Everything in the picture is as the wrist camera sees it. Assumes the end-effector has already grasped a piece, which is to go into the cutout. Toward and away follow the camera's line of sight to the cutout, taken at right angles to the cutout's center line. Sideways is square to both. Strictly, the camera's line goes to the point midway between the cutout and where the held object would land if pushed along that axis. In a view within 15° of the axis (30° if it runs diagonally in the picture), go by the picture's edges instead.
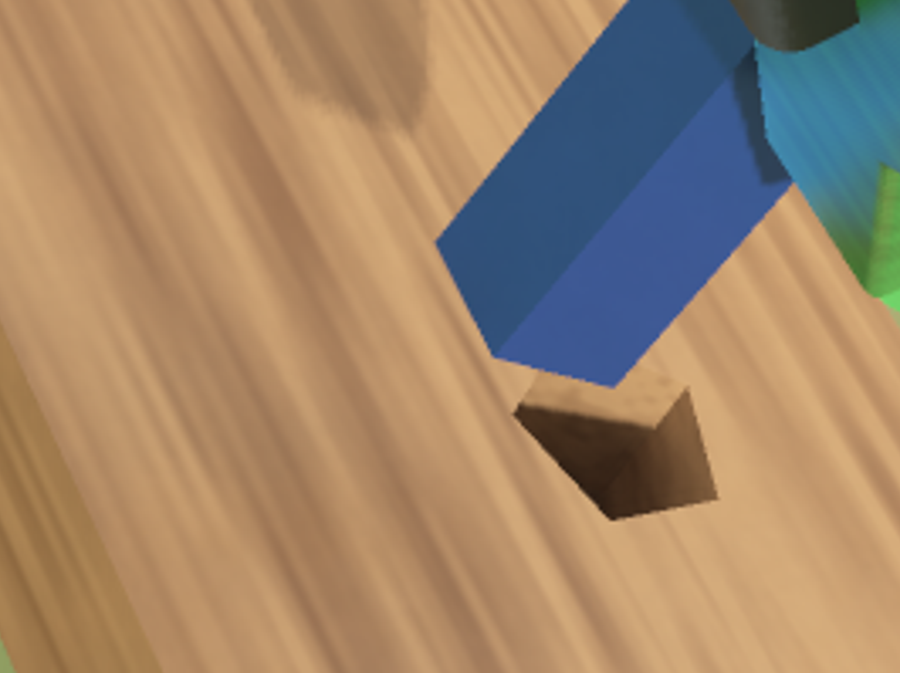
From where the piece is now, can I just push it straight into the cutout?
No. Tilt the piece's top 3° left and 4° toward the camera, pivoting on its lower end. Roll it 20° counterclockwise, as seen from its top. Shift the piece 6.2 mm right and 9.5 mm away from the camera. Then guide it straight in.
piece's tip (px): (537, 297)
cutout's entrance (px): (619, 429)
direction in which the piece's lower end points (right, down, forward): [-0.53, 0.68, 0.51]
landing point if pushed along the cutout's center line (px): (418, 464)
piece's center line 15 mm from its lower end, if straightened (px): (711, 54)
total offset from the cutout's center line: 11.3 mm
